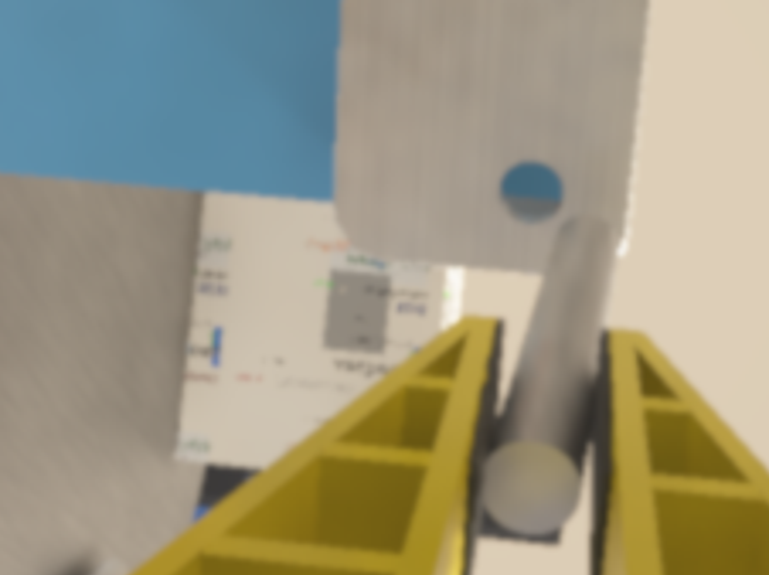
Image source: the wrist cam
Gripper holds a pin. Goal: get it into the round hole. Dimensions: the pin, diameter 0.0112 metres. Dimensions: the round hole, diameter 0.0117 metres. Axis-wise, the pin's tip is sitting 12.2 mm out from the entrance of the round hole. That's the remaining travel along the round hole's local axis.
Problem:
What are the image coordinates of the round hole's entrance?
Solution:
(531, 192)

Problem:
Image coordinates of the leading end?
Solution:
(586, 246)

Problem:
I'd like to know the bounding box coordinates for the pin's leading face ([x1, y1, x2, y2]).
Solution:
[553, 214, 619, 277]

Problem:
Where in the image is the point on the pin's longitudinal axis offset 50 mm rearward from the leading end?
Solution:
(560, 358)

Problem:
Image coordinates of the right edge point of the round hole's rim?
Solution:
(563, 197)

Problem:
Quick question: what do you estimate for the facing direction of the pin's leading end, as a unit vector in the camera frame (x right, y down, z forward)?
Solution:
[0.15, -0.27, 0.95]

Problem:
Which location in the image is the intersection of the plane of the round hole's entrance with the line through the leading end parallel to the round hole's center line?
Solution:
(588, 224)

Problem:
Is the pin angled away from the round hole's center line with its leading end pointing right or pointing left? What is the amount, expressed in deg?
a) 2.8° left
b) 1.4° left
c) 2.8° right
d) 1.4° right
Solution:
c

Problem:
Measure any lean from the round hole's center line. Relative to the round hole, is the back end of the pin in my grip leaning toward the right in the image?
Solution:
No

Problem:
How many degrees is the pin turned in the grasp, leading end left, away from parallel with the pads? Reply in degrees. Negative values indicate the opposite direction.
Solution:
-3.6

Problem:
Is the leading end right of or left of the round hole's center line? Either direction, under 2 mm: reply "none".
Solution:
Right

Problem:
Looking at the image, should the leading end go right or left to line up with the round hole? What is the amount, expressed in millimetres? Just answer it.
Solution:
Left, 10.9 mm

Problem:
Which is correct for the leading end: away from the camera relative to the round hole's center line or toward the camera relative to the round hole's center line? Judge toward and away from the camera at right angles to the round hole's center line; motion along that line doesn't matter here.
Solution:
Away

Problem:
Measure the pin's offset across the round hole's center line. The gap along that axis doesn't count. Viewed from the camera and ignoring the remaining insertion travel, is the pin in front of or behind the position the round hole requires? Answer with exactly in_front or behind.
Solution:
behind
